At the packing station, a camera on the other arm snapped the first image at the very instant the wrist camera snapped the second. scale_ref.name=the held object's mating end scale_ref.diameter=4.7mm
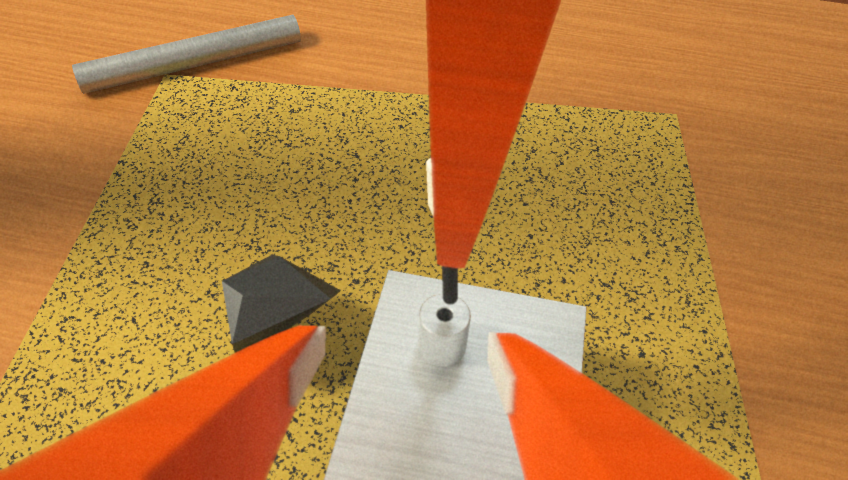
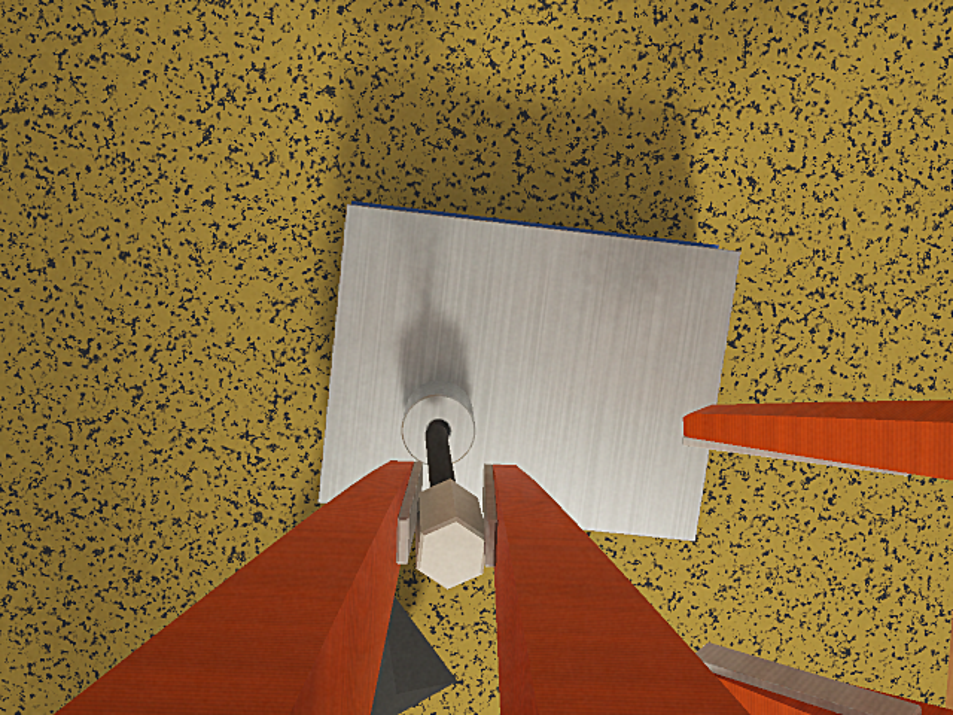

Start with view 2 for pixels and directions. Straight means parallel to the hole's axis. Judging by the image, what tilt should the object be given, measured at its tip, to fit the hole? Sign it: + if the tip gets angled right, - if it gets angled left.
3°

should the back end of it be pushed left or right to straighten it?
left

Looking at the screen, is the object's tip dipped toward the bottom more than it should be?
No

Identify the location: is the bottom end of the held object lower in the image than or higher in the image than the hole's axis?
Higher

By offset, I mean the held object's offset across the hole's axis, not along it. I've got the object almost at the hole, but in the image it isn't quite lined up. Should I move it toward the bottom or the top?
bottom

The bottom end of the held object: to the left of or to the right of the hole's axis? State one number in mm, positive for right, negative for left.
0
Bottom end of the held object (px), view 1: (450, 298)
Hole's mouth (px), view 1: (445, 314)
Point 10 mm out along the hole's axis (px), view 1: (446, 295)
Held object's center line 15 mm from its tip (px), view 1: (450, 270)
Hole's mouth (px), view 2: (438, 431)
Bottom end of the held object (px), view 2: (436, 434)
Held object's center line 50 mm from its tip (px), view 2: (448, 527)
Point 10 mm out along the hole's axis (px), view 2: (438, 441)
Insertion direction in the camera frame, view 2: [-0.03, -0.14, 0.99]
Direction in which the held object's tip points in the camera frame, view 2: [-0.09, -0.19, 0.98]
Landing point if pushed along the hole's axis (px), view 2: (436, 426)
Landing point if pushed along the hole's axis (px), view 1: (448, 313)

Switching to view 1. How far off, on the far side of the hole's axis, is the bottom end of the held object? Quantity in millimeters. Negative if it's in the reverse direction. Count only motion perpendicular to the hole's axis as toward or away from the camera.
0

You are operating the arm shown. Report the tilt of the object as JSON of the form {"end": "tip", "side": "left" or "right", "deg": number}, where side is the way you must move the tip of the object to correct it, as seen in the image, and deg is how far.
{"end": "tip", "side": "left", "deg": 3}
